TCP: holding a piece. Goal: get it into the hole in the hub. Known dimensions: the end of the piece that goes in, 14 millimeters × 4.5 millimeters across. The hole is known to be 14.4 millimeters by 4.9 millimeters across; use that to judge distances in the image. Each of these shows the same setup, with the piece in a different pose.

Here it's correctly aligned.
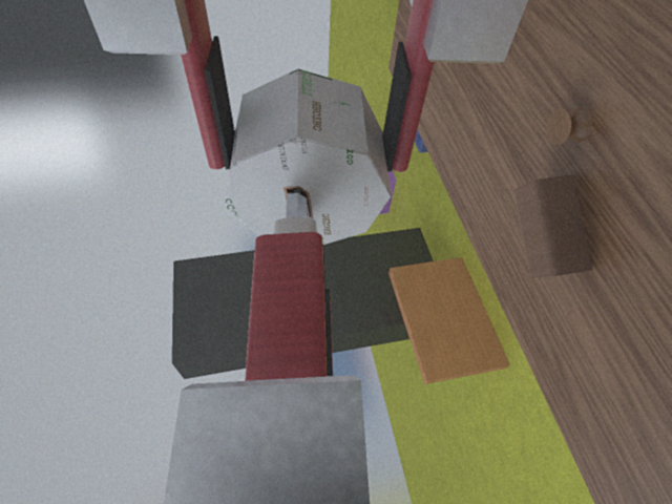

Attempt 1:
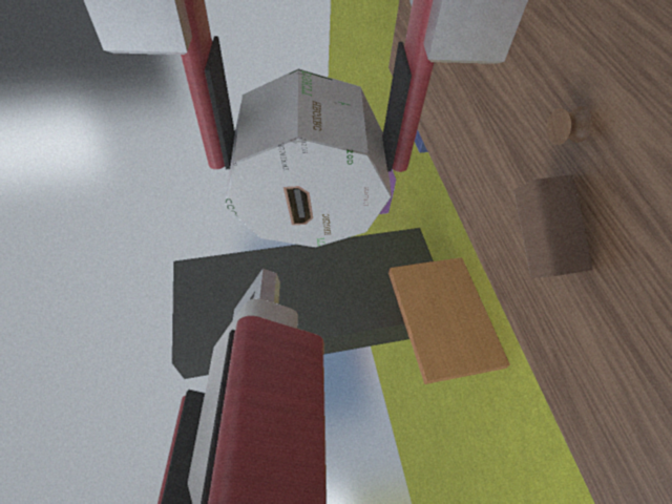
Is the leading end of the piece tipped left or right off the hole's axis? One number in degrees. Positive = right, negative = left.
+2

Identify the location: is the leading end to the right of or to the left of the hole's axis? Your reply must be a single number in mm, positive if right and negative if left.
-8

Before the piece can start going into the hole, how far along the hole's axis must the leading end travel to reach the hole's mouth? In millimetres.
29 mm

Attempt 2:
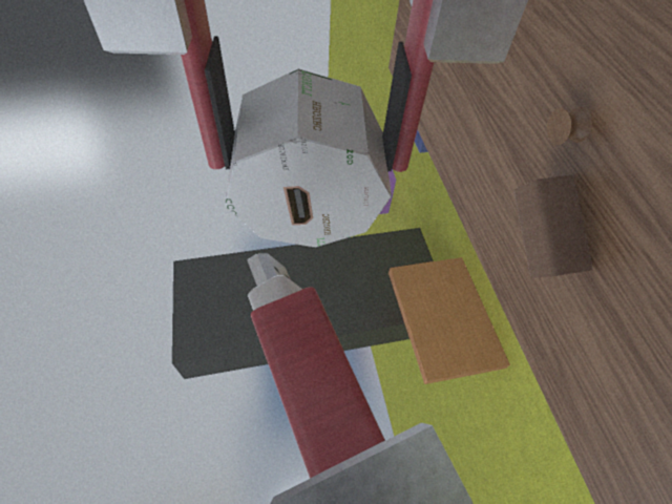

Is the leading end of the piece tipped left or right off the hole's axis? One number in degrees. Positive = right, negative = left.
-21

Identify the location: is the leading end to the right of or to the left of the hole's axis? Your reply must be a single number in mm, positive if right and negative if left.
-7

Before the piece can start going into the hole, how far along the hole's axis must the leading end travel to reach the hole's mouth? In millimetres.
14 mm

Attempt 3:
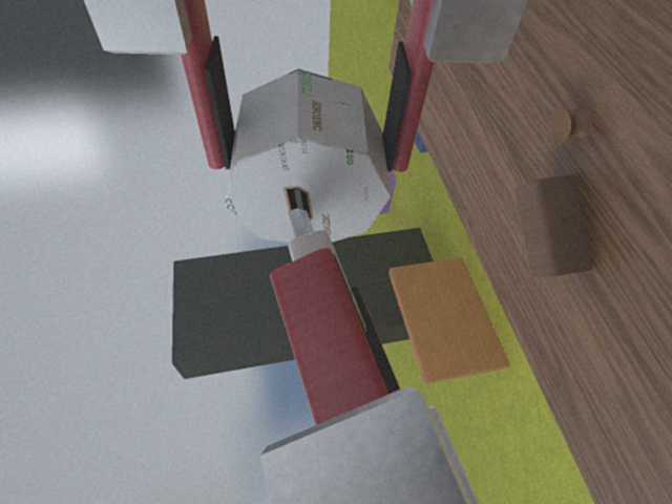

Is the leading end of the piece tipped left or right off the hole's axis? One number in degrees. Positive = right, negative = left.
-17

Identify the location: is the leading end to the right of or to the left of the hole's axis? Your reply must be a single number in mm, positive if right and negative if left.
0

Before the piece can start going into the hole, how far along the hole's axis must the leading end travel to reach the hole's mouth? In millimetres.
4 mm

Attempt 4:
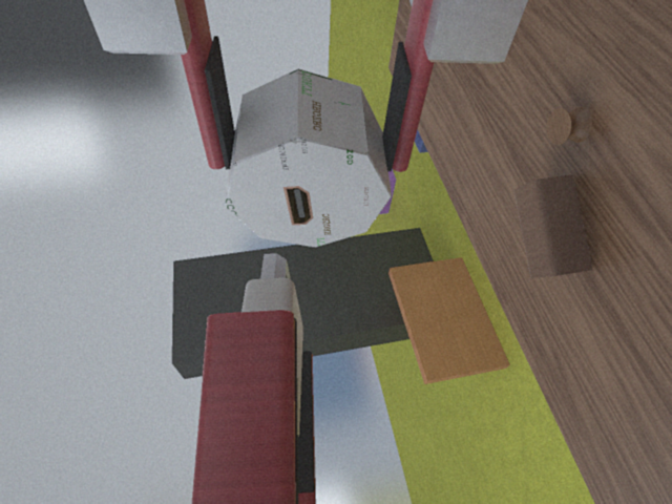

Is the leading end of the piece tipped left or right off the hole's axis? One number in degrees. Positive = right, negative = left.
+2

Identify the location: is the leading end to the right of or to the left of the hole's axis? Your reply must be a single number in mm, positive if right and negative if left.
-4

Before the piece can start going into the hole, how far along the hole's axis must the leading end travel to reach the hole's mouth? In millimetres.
21 mm

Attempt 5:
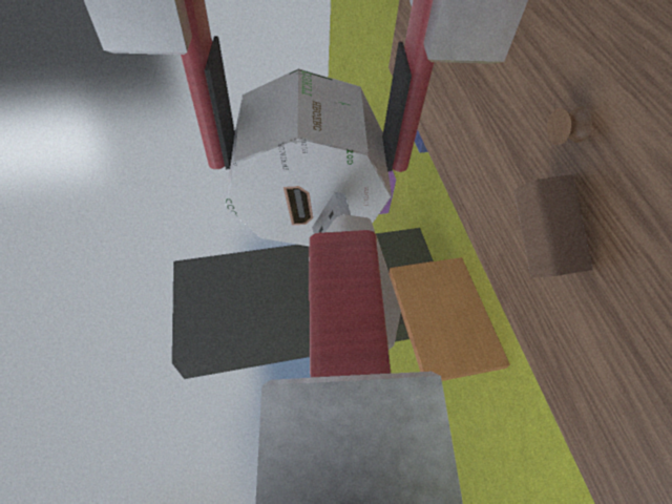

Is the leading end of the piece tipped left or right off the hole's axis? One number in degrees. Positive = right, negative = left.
-10

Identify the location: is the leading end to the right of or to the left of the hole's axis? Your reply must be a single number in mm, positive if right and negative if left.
+8

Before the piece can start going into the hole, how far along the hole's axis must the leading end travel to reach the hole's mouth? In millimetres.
1 mm

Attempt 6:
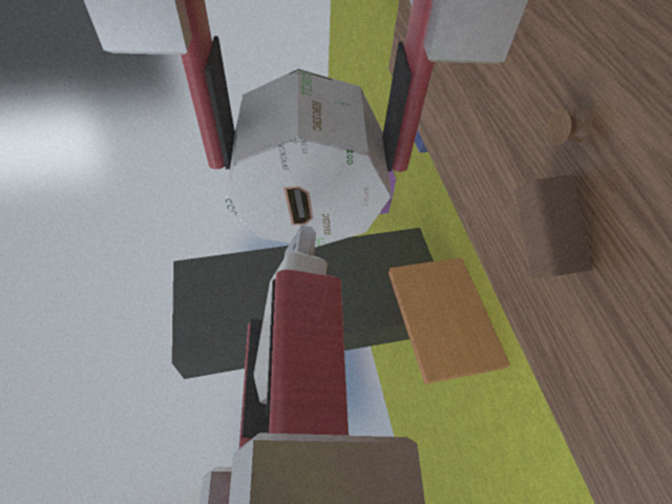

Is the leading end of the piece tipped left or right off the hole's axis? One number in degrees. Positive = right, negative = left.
+7

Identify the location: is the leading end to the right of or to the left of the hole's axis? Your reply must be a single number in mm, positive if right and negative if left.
+1

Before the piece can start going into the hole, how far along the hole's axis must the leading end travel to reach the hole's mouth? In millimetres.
8 mm

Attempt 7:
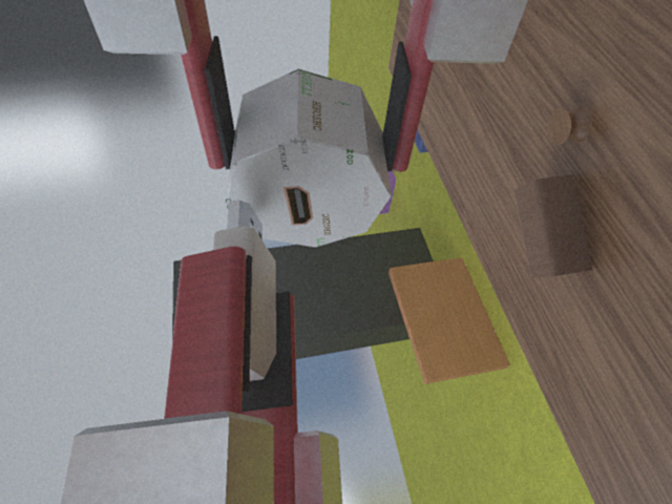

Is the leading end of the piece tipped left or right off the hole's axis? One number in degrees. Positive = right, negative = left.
-3

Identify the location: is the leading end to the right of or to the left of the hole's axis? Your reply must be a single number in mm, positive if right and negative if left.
-13

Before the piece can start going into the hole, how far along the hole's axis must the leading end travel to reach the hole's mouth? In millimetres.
3 mm
